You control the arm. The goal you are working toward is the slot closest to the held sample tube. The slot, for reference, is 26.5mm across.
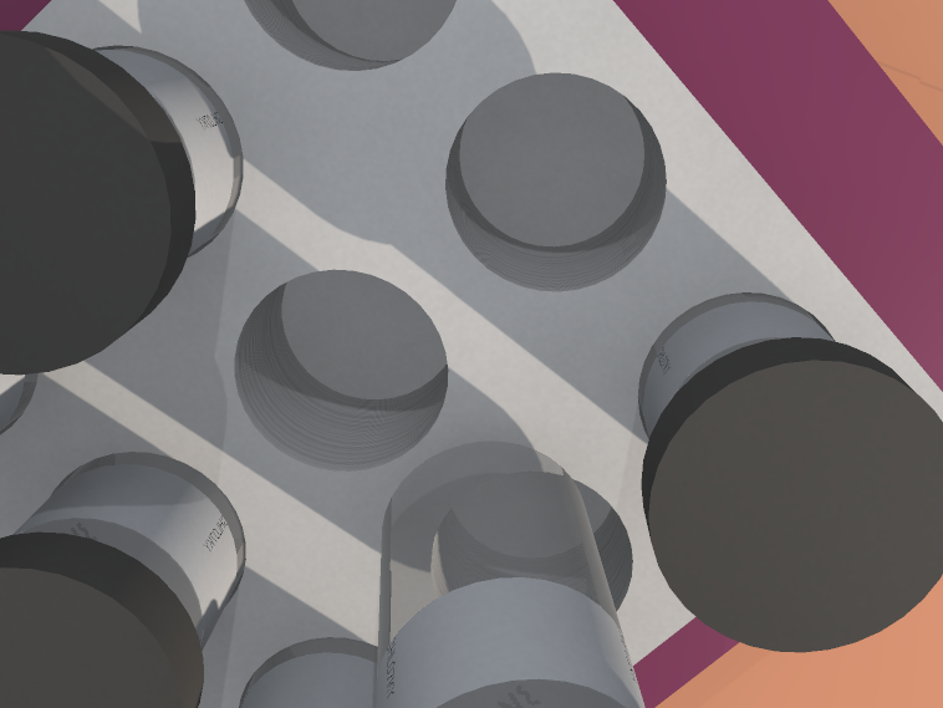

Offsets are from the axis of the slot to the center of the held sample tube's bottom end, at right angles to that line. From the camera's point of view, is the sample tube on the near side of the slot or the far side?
The near side.
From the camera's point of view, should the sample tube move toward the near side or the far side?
Toward the far side.
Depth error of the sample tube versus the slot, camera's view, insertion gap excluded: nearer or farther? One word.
nearer
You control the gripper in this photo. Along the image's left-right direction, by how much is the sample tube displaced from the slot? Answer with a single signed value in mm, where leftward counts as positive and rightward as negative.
+6.2 mm
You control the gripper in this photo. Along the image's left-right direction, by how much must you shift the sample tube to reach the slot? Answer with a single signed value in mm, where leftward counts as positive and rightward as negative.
-6.2 mm
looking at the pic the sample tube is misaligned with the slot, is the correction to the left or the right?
to the right
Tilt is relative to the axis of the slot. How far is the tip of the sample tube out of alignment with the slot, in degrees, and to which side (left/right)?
6.9 degrees, left
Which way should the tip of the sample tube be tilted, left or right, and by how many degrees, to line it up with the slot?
Right, 6.9 degrees
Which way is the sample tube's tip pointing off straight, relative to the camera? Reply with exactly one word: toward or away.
toward
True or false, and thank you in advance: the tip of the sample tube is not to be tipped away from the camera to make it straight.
False
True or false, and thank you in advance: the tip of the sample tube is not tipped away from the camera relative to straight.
True
